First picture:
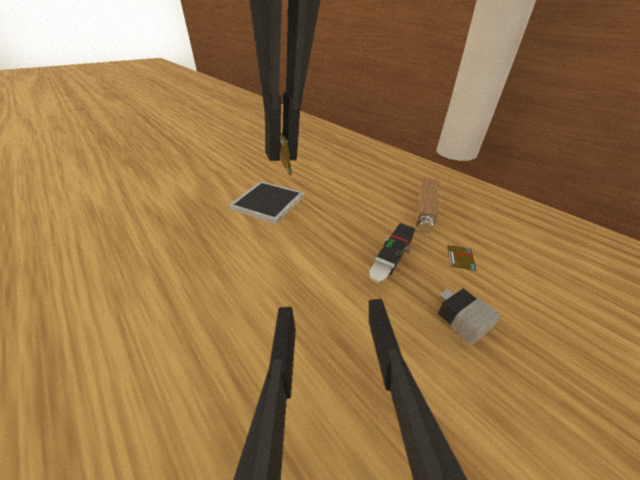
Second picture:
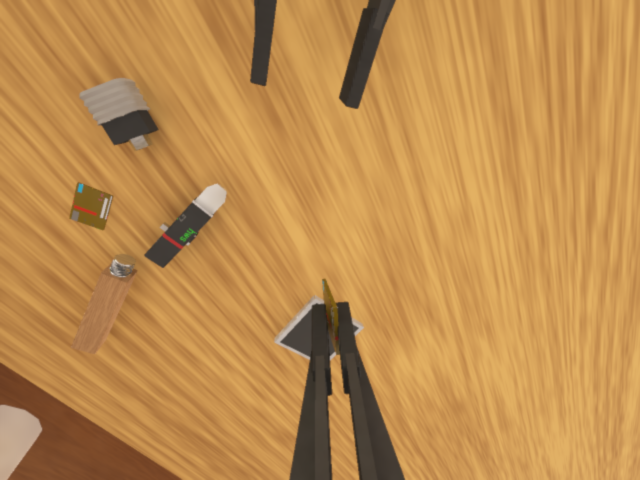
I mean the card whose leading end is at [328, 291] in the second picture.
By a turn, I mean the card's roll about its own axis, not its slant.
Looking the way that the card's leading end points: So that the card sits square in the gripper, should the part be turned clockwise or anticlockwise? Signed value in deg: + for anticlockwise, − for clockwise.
11

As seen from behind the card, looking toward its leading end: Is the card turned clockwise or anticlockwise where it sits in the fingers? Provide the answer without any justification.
clockwise

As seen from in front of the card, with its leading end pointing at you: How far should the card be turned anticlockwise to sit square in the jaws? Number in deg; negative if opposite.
-11

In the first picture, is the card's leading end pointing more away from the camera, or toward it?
toward
